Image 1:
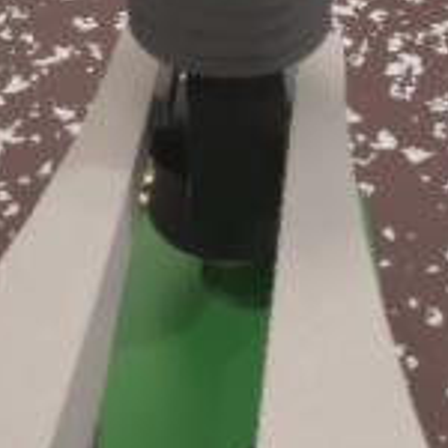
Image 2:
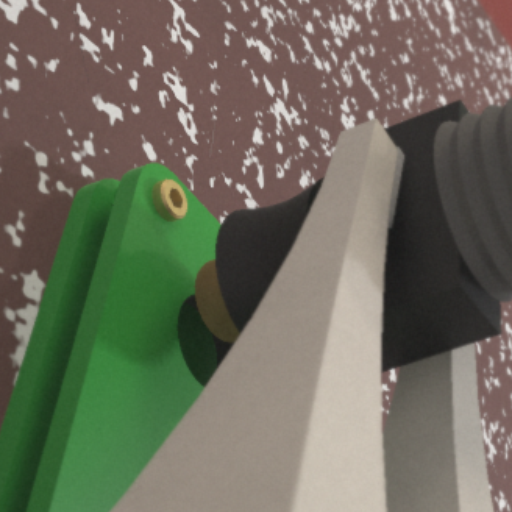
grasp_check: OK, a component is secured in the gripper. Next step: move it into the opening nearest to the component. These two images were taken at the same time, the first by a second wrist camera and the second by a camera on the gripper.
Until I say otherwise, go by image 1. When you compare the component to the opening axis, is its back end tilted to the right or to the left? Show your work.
Tip at (229, 235)
30 mm back along its center line: (230, 64)
If it were straight, that would be at (242, 64)
The difference has a component of 12.3 px to the left
At about 8.53 px/mm, that's 12.3 / 8.53 = 1.4 mm
Its back end leans asin(1.4 / 30) = 3° that way, so its tip points to the right
Answer: left
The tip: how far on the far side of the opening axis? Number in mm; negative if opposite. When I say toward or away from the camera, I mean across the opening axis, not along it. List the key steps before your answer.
Image 1: tip at (229, 235), opening at (251, 270)
Image 2: tip at (220, 302), opening at (208, 342)
Let g be the gap along the axis, d the offset away from image 1's camera, and s the offset to the right in image 1
s ≈ -3.4 mm
In image 1 it looks 4.3 mm out along the axis: 0.65 g + 0.76 d + 0.01 s = 4.3
In image 2 it looks -4.5 mm across the axis (down is positive): -0.64 d + 0.76 s = -4.5
Solving: g = 3.2 mm, d = 3.0 mm
Answer: +3.0
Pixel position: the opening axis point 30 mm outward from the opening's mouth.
(267, 104)
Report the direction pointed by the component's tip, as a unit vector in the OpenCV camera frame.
[-0.09, 0.77, 0.63]
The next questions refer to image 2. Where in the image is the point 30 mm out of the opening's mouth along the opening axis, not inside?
(414, 280)
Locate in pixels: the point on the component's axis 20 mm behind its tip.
(353, 255)
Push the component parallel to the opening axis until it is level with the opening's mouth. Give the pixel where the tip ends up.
(199, 309)
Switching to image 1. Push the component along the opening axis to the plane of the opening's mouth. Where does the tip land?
(227, 252)
